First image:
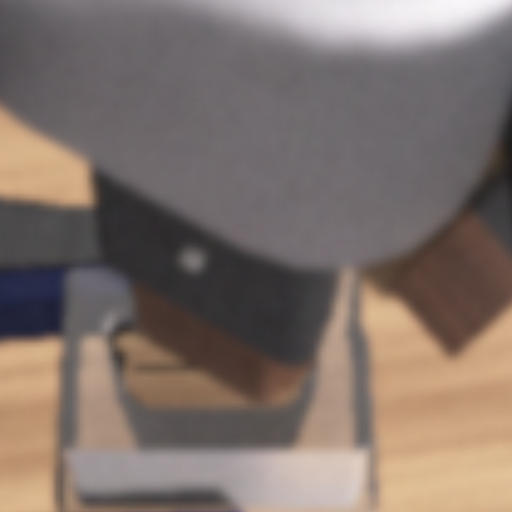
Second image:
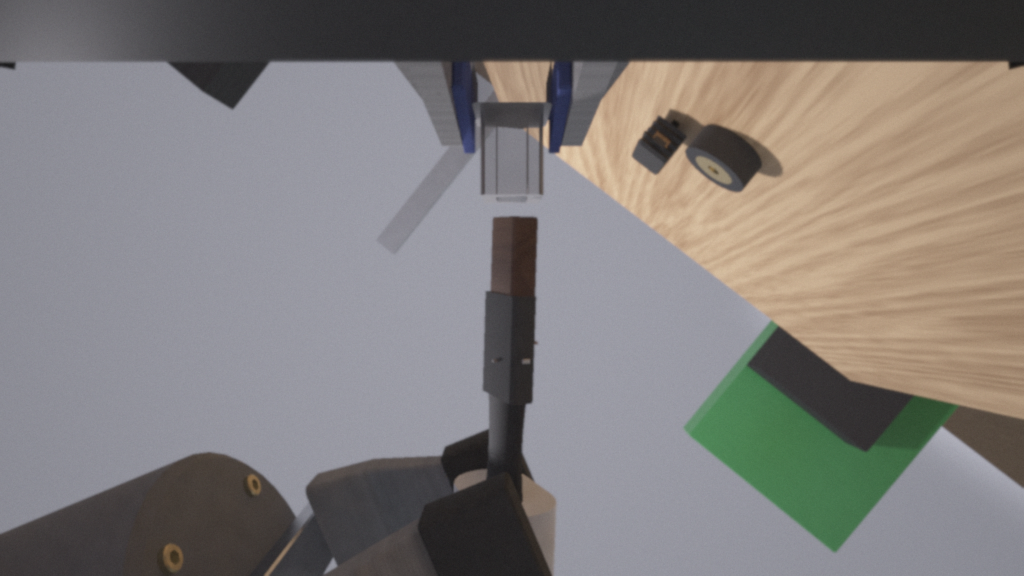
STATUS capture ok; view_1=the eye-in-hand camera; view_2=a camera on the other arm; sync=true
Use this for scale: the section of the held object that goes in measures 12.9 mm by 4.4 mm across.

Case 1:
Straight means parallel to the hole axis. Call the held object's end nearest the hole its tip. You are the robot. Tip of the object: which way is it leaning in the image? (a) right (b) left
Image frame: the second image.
a

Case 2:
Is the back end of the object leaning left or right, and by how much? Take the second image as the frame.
Left, 1.8°

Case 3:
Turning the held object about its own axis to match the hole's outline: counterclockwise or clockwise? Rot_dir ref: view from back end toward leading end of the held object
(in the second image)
Counterclockwise
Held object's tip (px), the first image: (213, 340)
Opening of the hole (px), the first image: (213, 356)
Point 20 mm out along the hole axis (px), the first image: (211, 259)
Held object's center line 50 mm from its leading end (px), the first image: (220, 55)
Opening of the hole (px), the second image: (512, 199)
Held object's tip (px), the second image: (512, 217)
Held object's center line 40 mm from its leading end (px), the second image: (505, 420)
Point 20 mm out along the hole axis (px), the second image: (512, 302)
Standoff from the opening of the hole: 3.4 mm
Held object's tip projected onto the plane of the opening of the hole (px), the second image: (512, 199)
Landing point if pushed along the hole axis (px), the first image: (213, 355)
